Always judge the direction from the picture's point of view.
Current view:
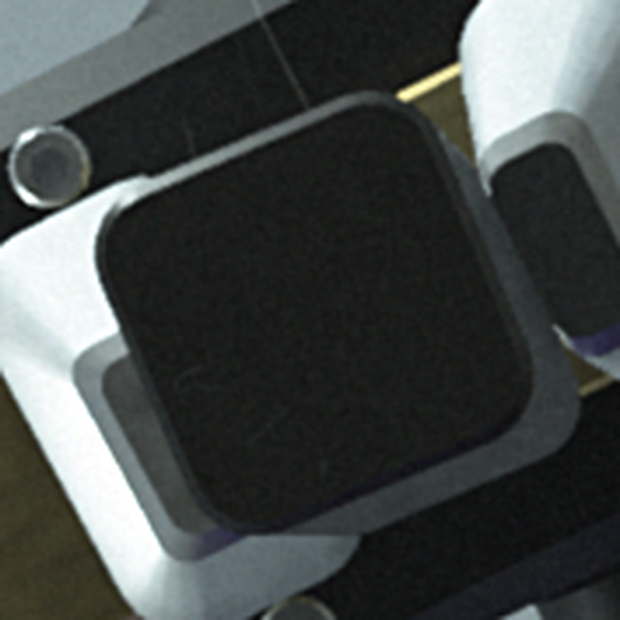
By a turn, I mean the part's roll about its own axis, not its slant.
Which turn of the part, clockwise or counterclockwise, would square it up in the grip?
counterclockwise
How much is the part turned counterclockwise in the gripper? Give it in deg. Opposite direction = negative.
-3.7
